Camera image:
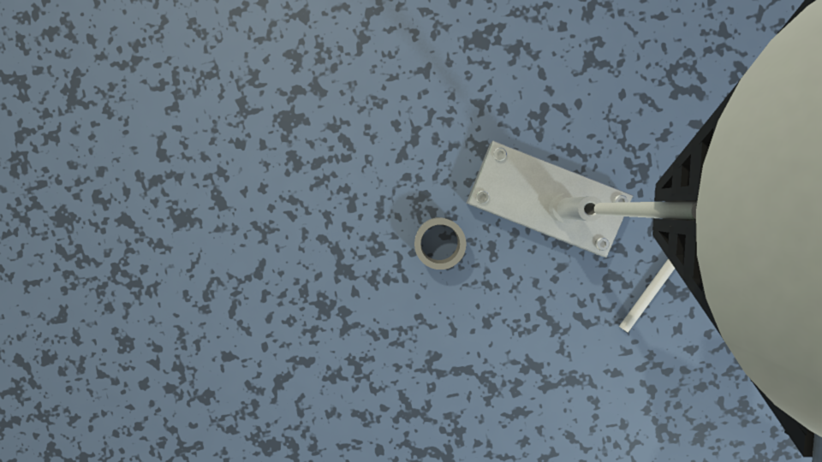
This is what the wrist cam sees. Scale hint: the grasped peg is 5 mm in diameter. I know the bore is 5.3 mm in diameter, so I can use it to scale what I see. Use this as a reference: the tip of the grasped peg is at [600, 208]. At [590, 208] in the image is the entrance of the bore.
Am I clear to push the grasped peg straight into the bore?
Yes. It's lined up and straight, so guide it straight in.
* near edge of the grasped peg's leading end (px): [594, 208]
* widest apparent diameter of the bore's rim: 13 px
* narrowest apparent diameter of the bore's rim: 12 px
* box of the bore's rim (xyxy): [584, 202, 597, 214]
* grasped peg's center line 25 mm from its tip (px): [634, 209]
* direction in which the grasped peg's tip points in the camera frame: [0.03, -0.07, 1.00]
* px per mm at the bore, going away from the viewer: 2.4
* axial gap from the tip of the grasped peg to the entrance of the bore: 8.7 mm
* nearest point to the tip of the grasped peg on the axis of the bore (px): [600, 208]
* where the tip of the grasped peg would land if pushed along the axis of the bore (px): [590, 208]
